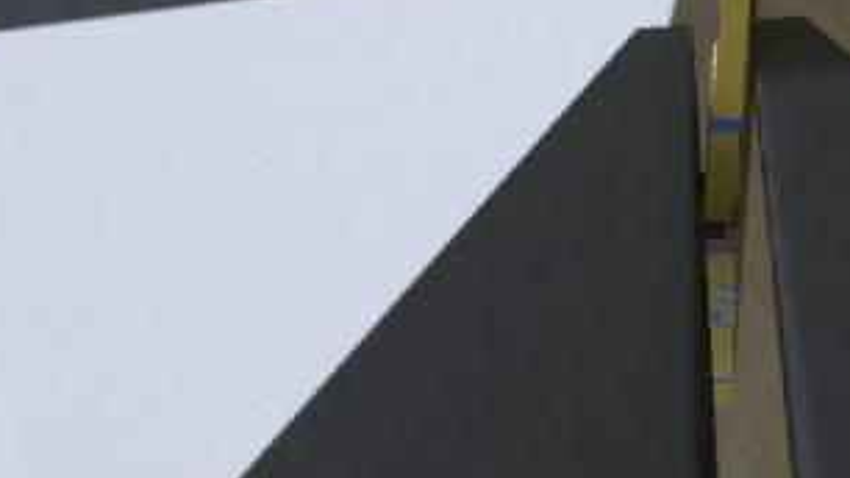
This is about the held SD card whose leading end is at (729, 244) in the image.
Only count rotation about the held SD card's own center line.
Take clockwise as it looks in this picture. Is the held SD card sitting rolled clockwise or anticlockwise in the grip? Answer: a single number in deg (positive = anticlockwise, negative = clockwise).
-8.1

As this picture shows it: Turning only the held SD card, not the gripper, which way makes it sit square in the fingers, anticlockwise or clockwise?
Anticlockwise

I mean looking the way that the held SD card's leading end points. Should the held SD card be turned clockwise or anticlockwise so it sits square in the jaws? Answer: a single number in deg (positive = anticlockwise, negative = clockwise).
8.1
